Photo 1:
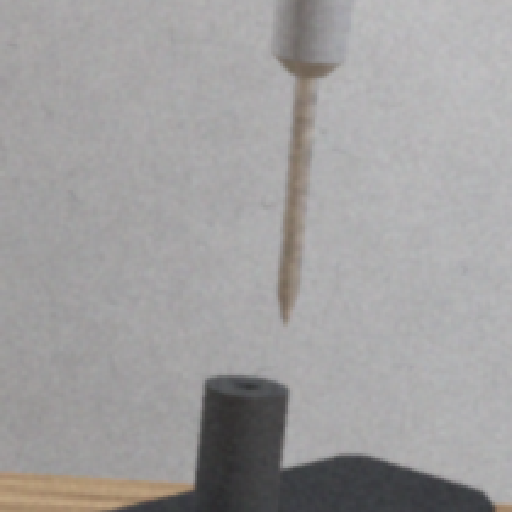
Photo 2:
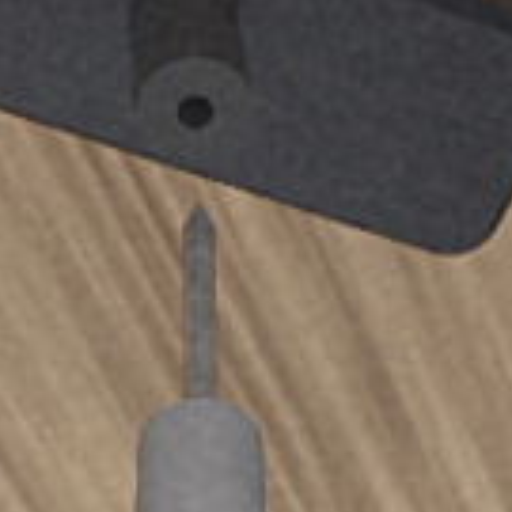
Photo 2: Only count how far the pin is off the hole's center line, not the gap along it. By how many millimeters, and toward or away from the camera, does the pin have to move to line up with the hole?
3.3 mm toward the camera.
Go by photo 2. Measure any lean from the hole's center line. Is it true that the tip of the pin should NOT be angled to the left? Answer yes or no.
no
